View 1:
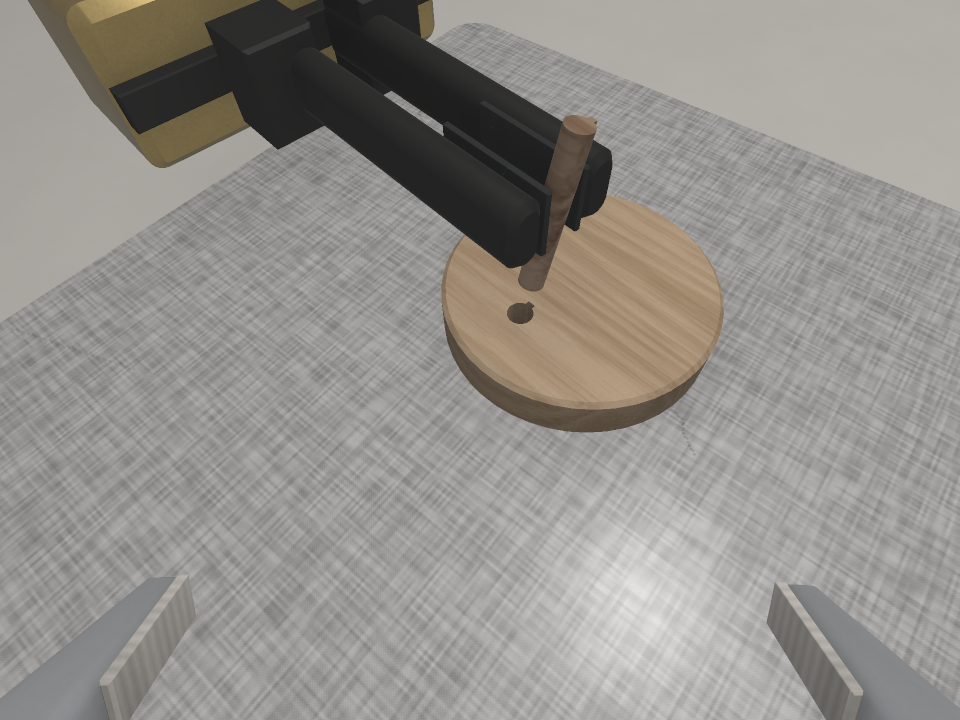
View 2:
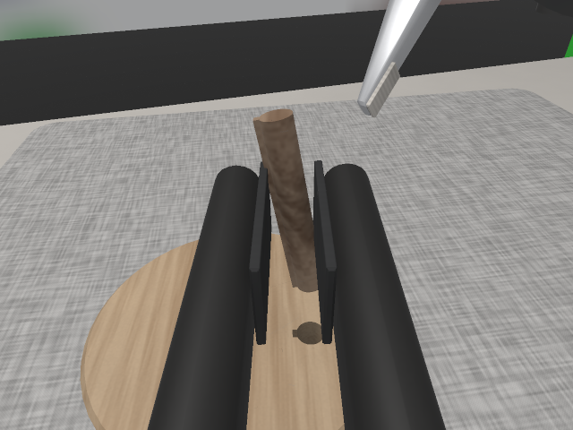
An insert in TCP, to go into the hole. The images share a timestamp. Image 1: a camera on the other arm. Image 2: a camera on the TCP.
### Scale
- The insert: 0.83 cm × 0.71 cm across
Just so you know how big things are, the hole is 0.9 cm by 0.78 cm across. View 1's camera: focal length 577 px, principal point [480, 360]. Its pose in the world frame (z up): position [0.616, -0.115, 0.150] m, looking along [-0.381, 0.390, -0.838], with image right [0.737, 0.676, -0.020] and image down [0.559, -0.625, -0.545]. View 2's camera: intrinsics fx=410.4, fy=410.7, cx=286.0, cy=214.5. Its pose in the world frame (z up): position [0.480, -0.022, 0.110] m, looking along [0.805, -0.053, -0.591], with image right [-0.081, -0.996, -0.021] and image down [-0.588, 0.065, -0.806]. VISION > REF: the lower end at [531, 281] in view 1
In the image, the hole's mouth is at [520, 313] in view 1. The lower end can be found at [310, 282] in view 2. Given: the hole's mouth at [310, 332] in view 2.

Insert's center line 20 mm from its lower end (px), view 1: [549, 223]
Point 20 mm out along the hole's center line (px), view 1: [523, 267]
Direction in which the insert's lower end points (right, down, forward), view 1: [-0.15, 0.59, 0.79]
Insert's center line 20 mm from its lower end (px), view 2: [297, 219]
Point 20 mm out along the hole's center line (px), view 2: [311, 282]
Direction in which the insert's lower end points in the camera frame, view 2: [0.18, 0.83, 0.52]
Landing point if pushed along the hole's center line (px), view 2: [309, 323]
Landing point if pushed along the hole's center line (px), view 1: [528, 319]
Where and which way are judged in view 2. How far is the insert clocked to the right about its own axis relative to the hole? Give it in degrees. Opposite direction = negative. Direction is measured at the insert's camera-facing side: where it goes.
-2
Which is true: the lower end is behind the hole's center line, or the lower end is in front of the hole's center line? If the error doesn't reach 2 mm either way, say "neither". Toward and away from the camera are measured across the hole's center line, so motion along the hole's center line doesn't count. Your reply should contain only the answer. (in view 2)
Behind
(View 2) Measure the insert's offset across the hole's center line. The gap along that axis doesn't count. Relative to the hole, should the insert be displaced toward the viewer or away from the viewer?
Toward the viewer
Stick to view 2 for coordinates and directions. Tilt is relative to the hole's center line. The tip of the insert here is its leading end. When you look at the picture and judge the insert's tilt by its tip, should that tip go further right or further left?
The tip should go further left.
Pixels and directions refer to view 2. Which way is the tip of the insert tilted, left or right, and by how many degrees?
Right, 10 degrees
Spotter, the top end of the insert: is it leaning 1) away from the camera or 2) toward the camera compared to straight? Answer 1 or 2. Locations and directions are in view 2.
1
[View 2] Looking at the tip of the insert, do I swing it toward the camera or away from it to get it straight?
Away
